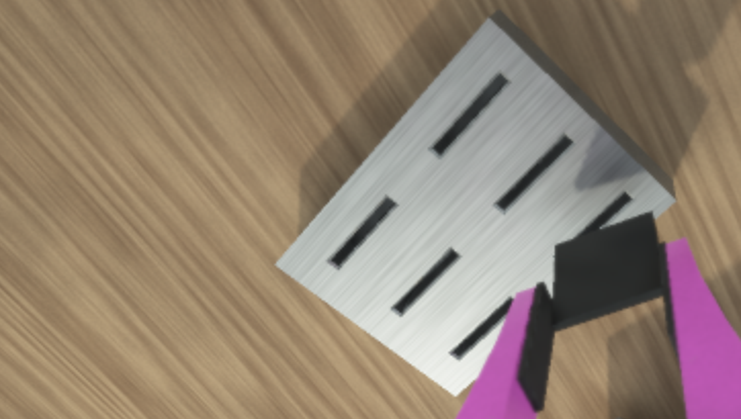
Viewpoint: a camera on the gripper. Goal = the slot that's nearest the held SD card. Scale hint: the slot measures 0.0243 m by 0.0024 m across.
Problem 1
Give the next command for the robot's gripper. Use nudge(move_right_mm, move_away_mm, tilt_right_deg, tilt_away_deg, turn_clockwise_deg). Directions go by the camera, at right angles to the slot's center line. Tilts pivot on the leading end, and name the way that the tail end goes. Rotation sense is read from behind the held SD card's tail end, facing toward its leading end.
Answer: nudge(-2.7, 3.0, -4, -3, -24)
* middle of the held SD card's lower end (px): [604, 231]
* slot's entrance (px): [593, 228]
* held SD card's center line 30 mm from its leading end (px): [610, 303]
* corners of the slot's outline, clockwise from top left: [555, 256], [625, 192], [632, 199], [563, 263]
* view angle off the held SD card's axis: 28°
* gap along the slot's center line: 7.4 mm
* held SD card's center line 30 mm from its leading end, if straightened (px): [600, 295]
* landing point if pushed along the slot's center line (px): [605, 218]
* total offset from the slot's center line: 4.0 mm
